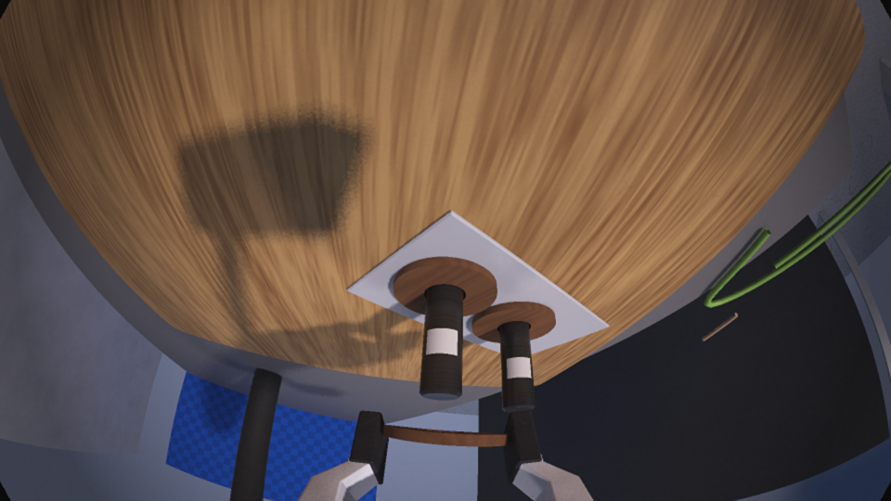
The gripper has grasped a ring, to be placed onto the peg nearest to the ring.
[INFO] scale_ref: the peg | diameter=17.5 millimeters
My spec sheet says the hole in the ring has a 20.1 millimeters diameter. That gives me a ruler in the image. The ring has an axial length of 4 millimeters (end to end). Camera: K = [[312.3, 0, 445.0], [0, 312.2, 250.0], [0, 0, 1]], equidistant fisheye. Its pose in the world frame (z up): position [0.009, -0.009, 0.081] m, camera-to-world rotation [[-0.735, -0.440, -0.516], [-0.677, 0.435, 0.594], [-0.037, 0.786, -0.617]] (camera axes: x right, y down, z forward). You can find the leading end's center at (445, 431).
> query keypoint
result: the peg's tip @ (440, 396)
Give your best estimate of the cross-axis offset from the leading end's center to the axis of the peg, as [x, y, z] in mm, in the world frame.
[3.5, 0.1, 0.0]
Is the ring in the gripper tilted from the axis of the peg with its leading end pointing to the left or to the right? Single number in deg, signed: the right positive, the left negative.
2.4
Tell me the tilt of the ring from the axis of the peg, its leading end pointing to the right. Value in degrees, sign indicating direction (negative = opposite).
2.4
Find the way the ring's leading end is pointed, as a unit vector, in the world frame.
[0.04, -0.11, -0.99]
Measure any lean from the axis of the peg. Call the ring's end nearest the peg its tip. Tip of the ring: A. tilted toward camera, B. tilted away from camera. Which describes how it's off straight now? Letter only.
A
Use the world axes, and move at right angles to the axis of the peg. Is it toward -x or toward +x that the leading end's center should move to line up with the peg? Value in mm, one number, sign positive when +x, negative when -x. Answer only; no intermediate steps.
4
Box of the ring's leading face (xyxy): [384, 424, 508, 434]
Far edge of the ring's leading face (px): (445, 430)
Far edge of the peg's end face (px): (440, 400)
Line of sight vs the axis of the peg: 78.8°
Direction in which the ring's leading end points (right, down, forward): [0.08, -0.84, 0.53]
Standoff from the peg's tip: 14 mm
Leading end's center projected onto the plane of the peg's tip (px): (447, 398)
